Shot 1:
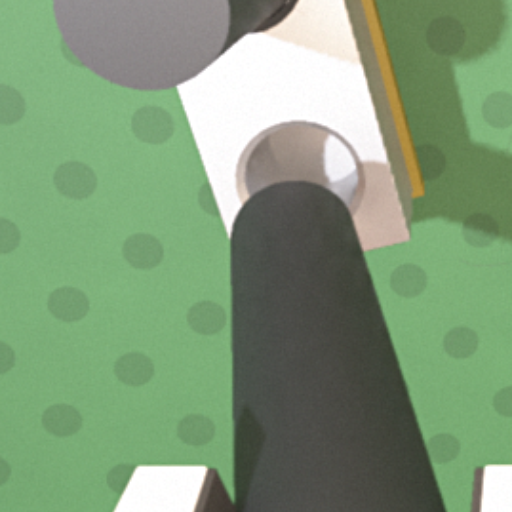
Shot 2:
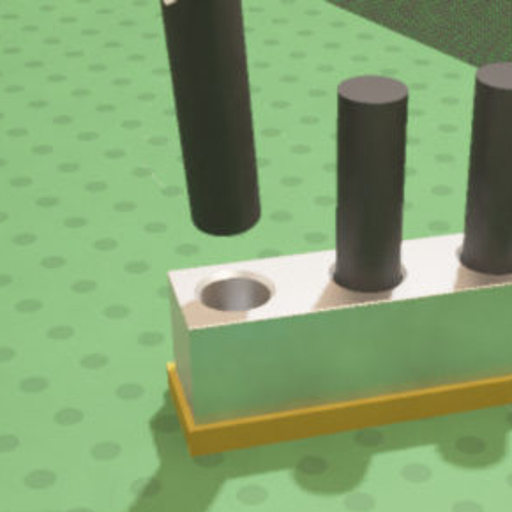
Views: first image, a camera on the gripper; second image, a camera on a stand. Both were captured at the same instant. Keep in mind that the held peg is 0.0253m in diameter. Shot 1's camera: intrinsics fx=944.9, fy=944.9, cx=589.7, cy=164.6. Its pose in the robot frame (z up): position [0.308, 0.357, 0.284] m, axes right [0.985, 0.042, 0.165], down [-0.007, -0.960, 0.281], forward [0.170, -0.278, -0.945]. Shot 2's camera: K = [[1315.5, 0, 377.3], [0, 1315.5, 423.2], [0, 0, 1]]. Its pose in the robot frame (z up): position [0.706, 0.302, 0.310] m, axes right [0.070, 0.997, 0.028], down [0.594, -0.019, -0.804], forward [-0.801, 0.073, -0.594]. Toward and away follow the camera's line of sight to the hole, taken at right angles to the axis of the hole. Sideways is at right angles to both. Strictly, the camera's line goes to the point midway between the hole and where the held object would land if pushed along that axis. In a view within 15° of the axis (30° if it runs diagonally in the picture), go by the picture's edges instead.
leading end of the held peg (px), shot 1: (293, 236)
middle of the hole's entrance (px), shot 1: (300, 181)
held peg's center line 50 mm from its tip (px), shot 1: (313, 354)
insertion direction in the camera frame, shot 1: [-0.17, -0.28, 0.95]
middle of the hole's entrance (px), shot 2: (235, 290)
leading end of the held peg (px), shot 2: (226, 214)
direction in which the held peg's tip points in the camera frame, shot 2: [0.01, 0.68, 0.73]
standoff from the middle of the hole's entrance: 33.1 mm
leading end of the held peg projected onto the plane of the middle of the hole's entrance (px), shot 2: (229, 293)
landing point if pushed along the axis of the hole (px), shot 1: (311, 188)
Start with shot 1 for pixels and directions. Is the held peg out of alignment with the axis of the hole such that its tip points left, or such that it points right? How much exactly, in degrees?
left, 11 degrees
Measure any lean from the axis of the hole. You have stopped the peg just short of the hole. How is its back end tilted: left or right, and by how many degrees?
Right, 11°
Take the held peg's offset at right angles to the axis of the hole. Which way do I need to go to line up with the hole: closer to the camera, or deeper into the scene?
Closer to the camera.
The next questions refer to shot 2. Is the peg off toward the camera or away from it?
toward
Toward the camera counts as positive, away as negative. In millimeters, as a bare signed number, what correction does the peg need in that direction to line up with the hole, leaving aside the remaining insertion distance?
-2.4
